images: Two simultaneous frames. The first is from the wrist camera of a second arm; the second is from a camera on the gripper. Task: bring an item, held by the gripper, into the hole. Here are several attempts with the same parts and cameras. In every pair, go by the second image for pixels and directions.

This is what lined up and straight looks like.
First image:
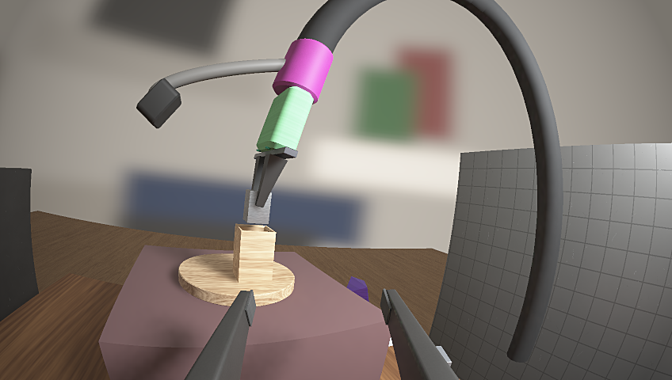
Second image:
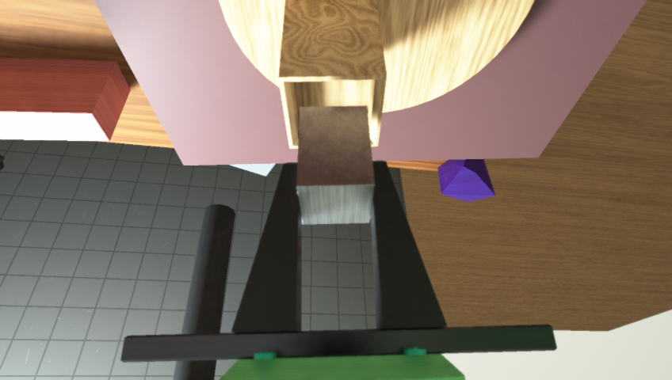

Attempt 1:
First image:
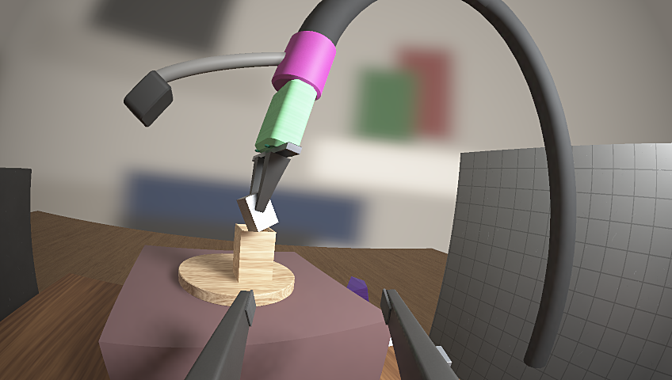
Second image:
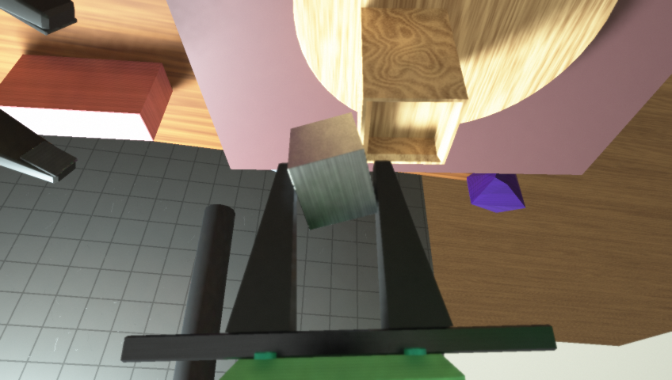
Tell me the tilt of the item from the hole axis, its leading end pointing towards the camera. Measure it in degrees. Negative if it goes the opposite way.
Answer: -26

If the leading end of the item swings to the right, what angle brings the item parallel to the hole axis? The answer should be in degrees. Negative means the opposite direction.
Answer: 8
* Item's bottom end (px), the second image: x=328, y=148
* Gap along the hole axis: 6.5 mm

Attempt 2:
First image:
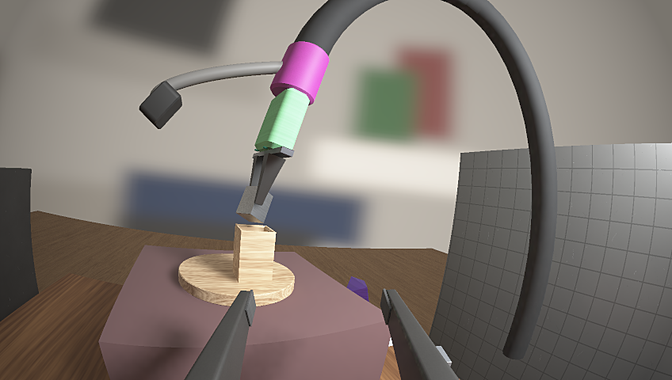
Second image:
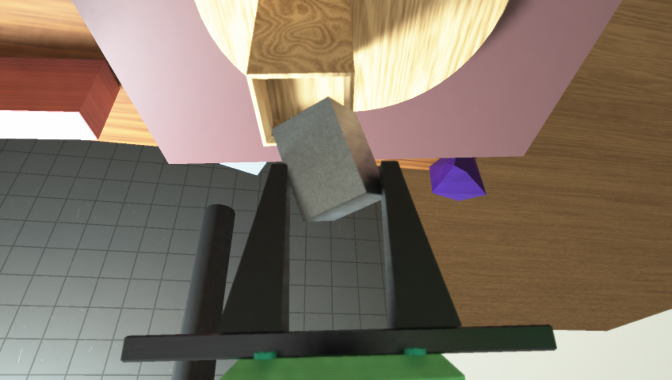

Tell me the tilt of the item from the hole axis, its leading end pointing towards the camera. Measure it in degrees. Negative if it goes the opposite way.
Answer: 19

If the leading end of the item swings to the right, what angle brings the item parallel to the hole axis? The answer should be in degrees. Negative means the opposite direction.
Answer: 20
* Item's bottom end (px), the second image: x=315, y=120
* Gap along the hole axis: 8.7 mm
